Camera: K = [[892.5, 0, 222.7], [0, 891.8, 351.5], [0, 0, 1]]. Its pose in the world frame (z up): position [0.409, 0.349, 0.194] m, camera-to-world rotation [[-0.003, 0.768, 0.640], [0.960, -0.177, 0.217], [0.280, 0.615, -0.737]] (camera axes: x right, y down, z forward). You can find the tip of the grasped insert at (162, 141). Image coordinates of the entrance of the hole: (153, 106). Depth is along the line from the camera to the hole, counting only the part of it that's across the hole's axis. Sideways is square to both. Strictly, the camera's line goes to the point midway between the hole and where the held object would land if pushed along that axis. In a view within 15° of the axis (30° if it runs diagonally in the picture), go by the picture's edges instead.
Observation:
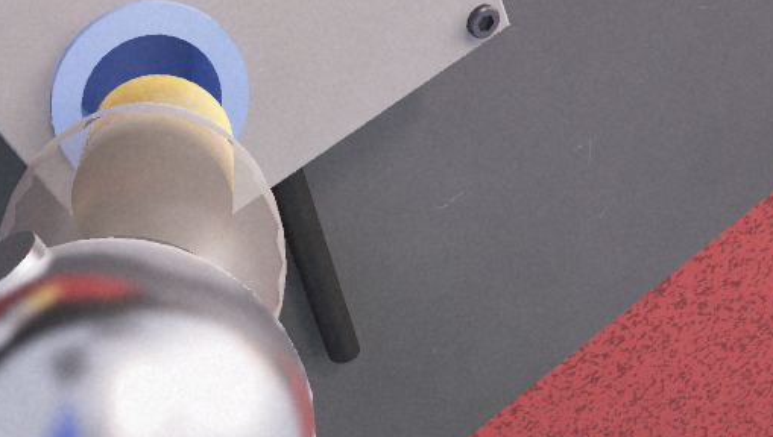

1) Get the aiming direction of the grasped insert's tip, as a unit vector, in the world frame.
[0.03, 0.29, -0.96]
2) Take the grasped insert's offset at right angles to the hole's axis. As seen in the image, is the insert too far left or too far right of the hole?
Too far left
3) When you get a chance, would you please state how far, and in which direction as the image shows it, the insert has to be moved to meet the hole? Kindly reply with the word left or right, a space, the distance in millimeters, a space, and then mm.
right 1.6 mm
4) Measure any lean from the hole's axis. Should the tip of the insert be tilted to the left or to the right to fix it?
The tip should be tilted to the left.
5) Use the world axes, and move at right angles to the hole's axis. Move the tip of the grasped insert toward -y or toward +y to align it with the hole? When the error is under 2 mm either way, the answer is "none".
none
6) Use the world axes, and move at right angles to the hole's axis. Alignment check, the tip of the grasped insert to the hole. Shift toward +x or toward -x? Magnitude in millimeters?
3.4 mm -x
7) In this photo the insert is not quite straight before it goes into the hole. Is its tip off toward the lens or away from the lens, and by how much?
Away from the lens, 9°
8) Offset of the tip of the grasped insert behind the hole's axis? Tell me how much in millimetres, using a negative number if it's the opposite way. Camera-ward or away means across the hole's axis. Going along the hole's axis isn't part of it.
3.0
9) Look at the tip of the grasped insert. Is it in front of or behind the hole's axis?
Behind
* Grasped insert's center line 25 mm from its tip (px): (152, 204)
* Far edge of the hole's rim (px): (182, 161)
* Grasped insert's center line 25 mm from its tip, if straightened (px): (195, 206)
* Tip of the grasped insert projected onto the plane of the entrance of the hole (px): (152, 122)
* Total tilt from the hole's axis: 17°
